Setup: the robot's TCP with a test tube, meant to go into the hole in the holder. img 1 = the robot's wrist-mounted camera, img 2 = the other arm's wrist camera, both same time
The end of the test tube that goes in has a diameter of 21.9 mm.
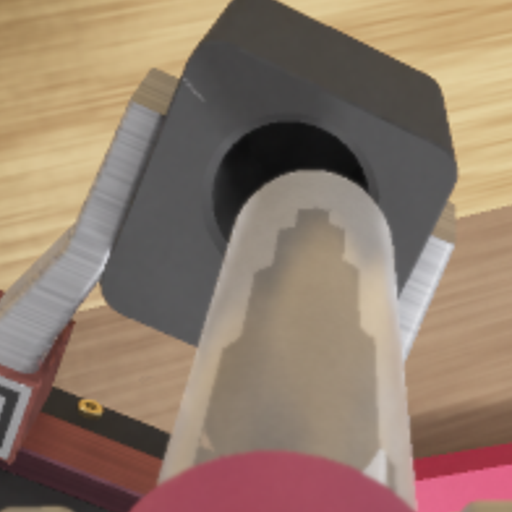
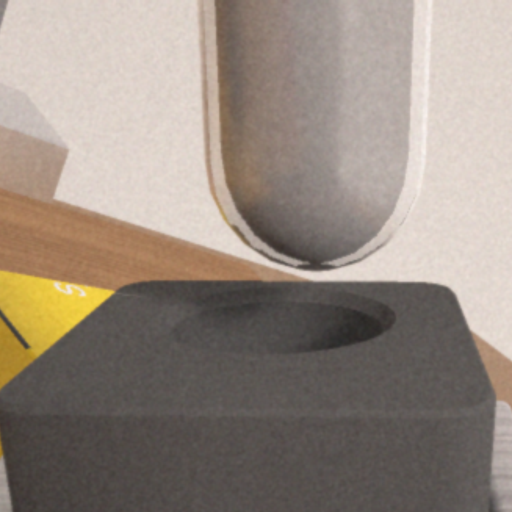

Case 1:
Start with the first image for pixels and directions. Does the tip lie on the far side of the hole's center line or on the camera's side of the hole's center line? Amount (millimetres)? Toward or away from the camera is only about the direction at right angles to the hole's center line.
2 mm to the far side
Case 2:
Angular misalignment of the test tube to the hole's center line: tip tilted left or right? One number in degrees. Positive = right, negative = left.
-1
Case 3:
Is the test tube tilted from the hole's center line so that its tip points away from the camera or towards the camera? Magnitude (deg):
1° away
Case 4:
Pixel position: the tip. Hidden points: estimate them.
x=313, y=231
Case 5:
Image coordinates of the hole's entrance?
x=290, y=203
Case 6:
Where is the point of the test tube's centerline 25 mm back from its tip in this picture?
x=308, y=285
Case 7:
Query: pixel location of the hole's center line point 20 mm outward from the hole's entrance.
x=281, y=243
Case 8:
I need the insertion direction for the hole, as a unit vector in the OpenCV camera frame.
[0.00, -0.44, 0.90]
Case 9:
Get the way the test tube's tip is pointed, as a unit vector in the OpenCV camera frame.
[-0.02, -0.43, 0.90]
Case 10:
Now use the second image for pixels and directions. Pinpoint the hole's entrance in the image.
x=276, y=316
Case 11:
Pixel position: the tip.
x=315, y=267
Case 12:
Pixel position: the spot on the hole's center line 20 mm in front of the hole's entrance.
x=270, y=121
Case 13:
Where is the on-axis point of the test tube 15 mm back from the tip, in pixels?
x=315, y=115
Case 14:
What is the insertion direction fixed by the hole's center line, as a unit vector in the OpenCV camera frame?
[0.00, 0.93, 0.36]
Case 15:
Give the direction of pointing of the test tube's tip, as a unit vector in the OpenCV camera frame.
[-0.01, 0.94, 0.34]
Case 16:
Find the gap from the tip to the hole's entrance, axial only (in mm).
6
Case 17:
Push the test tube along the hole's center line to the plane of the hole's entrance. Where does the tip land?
x=316, y=318
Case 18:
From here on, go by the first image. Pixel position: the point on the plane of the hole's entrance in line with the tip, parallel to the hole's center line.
x=315, y=221
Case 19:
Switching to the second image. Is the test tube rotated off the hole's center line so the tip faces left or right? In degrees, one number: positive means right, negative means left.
-1
